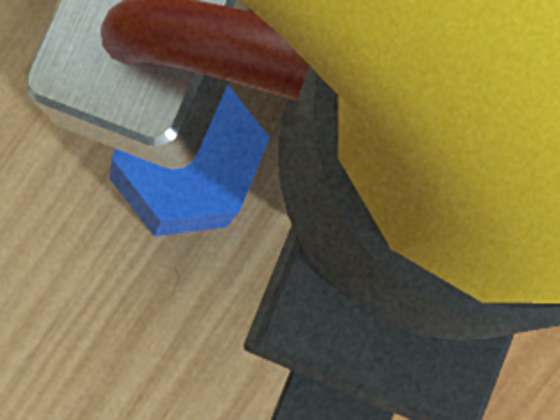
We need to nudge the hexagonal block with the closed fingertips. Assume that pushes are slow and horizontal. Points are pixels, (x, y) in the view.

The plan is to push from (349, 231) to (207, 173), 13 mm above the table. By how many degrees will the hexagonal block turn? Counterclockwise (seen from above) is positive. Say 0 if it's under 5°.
0

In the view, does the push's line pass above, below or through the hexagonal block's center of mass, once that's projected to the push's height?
Through it

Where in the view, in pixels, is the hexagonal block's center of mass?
(186, 158)

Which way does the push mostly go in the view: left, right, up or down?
left
